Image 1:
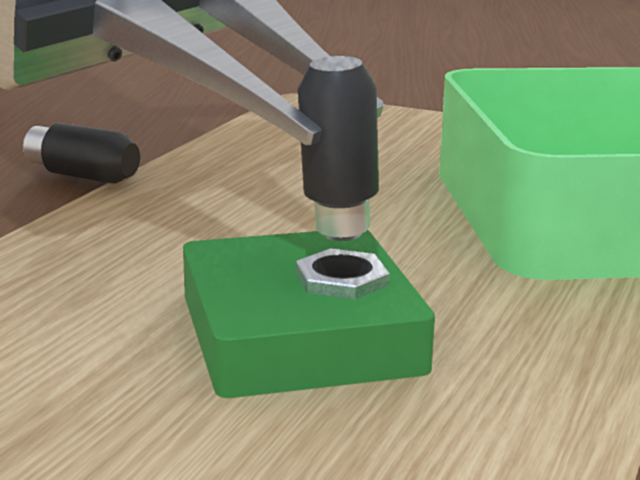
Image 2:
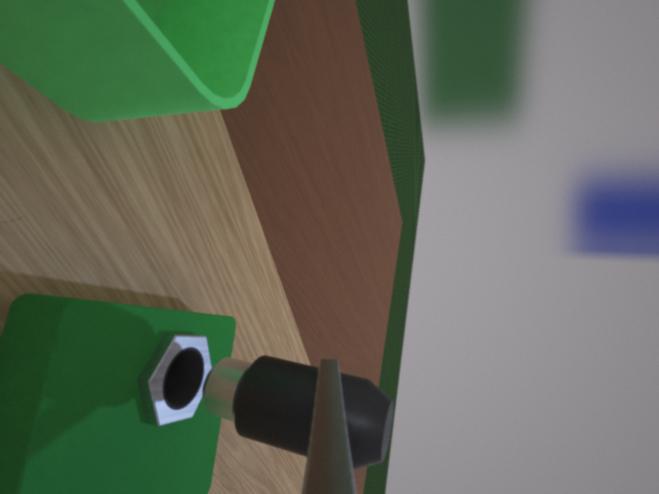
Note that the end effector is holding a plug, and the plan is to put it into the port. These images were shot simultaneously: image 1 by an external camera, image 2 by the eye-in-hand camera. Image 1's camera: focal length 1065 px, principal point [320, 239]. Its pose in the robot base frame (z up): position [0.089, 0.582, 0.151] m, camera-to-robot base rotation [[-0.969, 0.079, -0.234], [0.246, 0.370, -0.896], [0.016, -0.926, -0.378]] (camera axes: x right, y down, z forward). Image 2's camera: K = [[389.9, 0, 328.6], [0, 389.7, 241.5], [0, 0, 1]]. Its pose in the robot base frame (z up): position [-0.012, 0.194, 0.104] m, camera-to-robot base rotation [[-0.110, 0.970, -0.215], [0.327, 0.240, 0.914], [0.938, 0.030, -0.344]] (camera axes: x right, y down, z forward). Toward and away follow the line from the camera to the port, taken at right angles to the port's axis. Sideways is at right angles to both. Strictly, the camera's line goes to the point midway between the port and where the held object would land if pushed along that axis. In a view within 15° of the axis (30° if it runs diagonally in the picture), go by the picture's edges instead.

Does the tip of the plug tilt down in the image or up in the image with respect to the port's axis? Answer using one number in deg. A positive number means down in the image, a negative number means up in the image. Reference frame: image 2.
-4
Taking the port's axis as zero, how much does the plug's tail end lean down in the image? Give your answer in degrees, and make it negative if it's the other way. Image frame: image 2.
4
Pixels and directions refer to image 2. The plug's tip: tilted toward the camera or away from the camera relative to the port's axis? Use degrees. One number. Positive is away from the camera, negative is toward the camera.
-3
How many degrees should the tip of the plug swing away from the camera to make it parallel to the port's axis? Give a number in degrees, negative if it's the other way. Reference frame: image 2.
3
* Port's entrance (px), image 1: [342, 266]
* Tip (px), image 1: [343, 232]
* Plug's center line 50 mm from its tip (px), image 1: [336, 69]
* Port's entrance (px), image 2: [184, 377]
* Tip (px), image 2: [214, 383]
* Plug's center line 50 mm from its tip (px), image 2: [380, 428]
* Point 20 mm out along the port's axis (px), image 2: [241, 388]
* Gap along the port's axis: 10.8 mm
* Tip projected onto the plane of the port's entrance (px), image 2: [184, 377]
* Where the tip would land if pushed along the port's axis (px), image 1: [342, 266]
